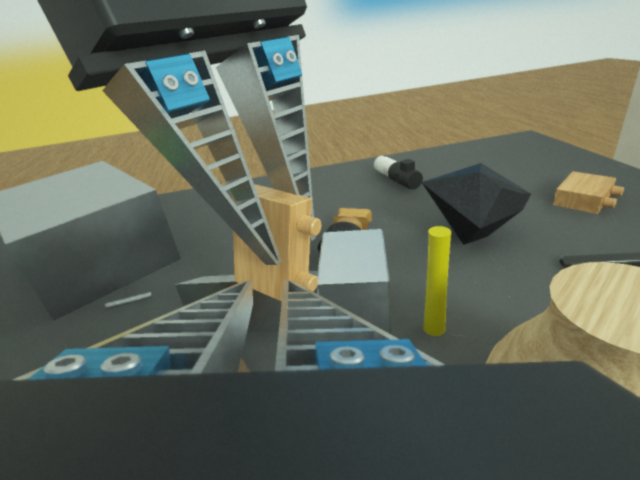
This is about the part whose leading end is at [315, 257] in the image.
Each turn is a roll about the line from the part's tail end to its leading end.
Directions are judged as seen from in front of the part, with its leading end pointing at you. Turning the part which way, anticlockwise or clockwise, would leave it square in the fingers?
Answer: Anticlockwise
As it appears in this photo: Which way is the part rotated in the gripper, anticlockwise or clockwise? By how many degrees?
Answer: Clockwise, 12.7°
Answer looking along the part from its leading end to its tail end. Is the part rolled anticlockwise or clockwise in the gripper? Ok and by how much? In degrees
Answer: Clockwise, 12.7°
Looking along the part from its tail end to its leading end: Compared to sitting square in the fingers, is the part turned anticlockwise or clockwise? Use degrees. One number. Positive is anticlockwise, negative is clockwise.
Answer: +12.7
